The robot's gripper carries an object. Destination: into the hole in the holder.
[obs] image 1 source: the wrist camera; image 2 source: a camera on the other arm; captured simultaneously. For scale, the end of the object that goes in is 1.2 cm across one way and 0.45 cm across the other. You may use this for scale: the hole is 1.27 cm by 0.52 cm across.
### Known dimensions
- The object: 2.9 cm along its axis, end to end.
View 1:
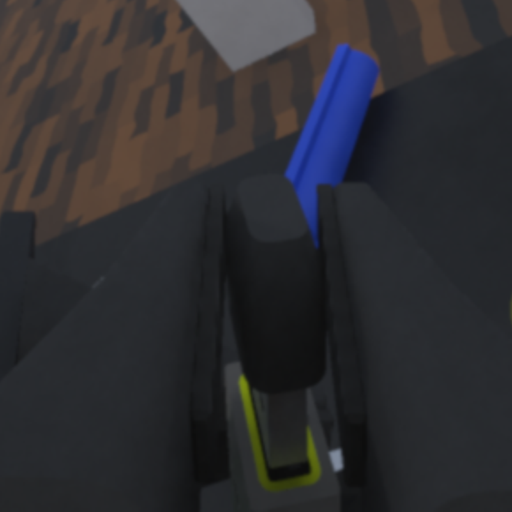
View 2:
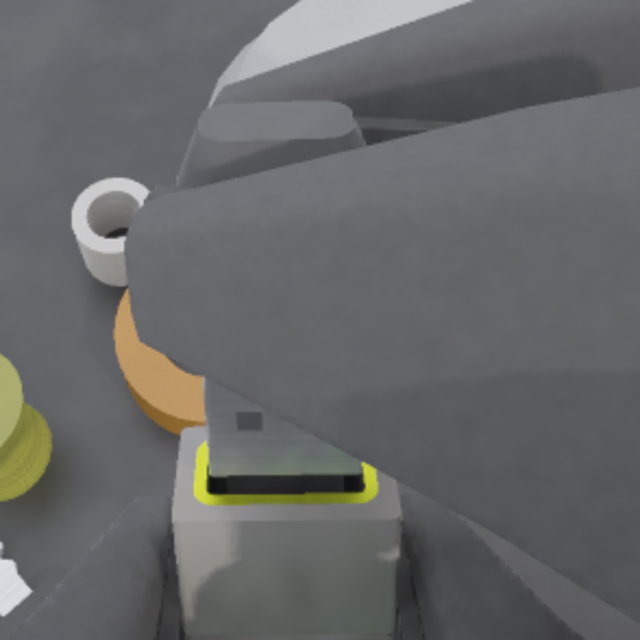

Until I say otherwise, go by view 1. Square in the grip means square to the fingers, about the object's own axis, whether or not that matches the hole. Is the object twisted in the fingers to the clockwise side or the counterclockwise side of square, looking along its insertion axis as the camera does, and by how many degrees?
the counterclockwise side, 12 degrees

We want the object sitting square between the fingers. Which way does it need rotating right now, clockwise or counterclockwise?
It needs rotating clockwise, by 12°.
